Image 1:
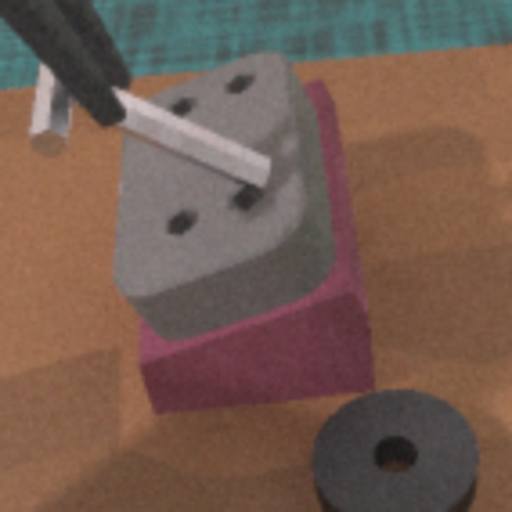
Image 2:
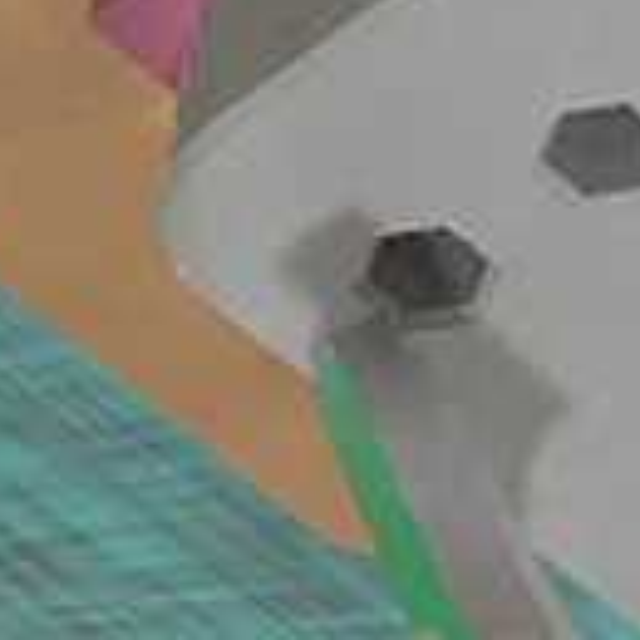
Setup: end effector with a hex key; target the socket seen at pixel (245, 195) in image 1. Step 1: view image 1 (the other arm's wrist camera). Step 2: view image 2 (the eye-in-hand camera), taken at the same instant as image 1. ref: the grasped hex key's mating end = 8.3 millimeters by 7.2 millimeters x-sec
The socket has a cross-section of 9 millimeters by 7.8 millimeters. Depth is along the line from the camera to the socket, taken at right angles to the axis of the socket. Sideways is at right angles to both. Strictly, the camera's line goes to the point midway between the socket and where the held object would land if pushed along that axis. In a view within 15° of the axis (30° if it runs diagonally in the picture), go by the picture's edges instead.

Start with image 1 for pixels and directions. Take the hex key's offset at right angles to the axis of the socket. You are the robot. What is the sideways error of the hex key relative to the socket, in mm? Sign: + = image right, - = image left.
+6.1 mm
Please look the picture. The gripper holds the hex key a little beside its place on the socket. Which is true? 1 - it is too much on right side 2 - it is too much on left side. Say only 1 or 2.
1
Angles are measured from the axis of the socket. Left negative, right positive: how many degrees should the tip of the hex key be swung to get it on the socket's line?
-29.4°
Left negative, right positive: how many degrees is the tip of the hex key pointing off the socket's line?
29.4°
